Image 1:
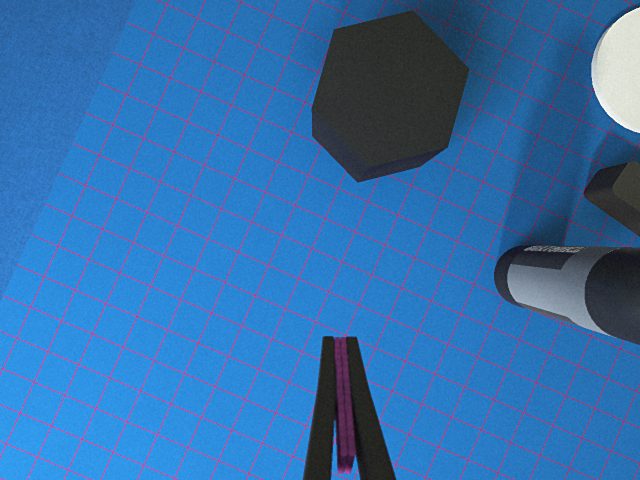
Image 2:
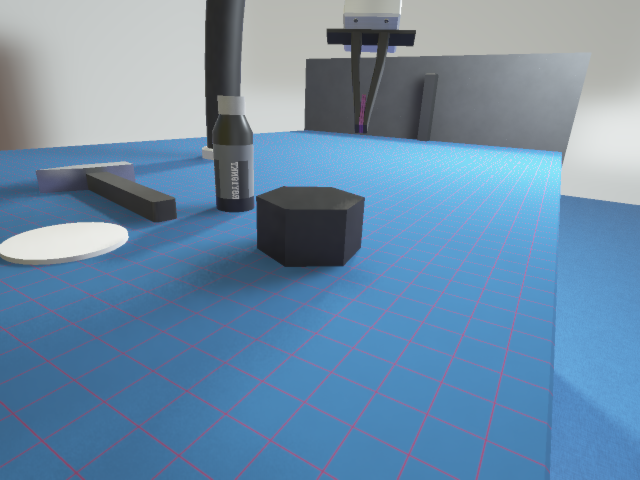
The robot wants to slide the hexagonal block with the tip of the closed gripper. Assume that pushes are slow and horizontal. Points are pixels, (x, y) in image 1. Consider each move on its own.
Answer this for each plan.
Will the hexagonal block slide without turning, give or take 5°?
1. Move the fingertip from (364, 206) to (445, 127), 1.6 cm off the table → No
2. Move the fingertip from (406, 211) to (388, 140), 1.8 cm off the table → Yes
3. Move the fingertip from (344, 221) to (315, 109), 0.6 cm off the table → No
